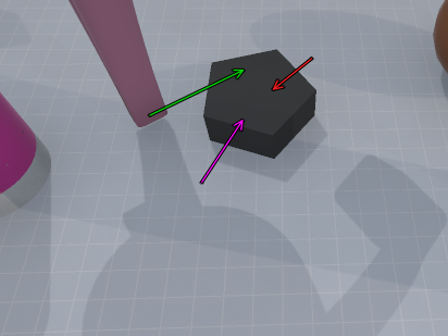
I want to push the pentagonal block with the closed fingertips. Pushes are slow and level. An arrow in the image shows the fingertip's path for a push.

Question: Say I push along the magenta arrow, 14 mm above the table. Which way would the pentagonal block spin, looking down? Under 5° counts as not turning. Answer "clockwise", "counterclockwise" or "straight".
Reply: straight
